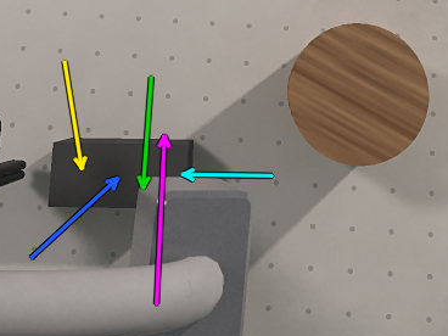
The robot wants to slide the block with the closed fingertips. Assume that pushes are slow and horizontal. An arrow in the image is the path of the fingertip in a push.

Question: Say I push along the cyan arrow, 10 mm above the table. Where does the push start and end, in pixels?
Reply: From [271, 175] to [183, 174]

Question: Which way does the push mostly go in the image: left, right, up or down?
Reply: left

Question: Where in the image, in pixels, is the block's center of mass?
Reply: [124, 171]

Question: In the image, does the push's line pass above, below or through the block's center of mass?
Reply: Through it

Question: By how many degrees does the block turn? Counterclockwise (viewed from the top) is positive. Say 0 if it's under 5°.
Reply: 0
